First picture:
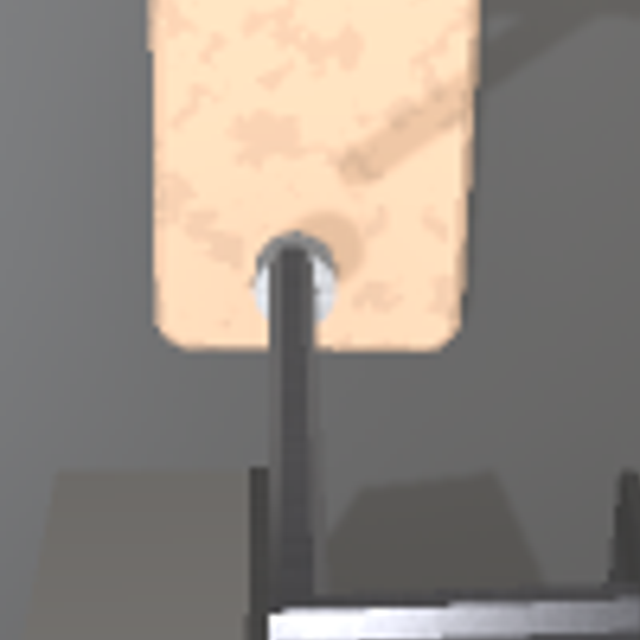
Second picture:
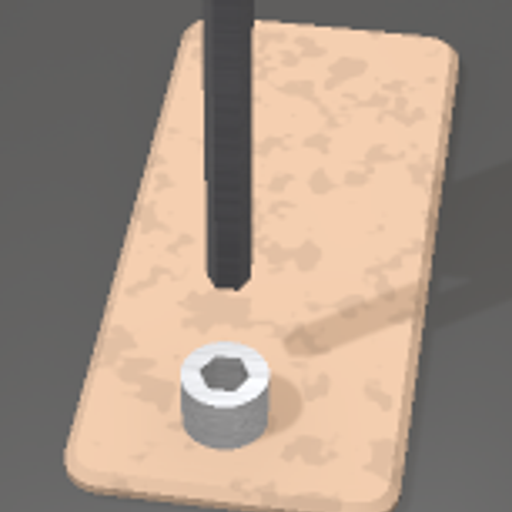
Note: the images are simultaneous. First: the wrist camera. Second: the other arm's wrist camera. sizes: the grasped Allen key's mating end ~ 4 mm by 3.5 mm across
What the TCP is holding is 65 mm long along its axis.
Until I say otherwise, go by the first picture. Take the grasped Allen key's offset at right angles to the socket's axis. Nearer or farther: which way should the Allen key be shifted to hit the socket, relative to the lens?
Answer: Farther
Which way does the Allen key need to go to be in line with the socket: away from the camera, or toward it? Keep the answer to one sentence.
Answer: It needs to go away from the camera.
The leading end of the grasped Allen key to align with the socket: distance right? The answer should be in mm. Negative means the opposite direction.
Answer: 0.3
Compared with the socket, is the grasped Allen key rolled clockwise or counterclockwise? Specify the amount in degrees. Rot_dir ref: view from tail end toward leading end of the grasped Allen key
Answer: 3 degrees counterclockwise
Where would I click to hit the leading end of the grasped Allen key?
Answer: (292, 261)
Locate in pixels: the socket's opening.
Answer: (295, 292)
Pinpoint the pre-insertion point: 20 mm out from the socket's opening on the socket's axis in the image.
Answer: (297, 381)
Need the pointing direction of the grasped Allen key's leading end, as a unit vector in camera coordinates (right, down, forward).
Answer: [0.01, -0.46, 0.89]
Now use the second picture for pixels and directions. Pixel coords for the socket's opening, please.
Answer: (224, 373)
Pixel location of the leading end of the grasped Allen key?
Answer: (229, 278)
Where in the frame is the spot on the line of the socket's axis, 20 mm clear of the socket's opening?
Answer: (223, 204)
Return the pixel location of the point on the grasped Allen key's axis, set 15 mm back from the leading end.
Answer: (228, 146)
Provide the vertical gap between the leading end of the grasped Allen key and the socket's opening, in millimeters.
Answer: 6.3
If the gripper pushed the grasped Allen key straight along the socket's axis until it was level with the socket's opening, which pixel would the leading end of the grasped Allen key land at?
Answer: (229, 328)
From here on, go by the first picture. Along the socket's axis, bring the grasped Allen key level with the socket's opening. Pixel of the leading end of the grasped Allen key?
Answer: (291, 236)
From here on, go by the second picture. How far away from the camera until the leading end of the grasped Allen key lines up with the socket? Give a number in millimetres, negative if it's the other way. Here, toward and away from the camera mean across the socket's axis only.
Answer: -5.7
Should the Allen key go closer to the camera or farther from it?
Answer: Closer
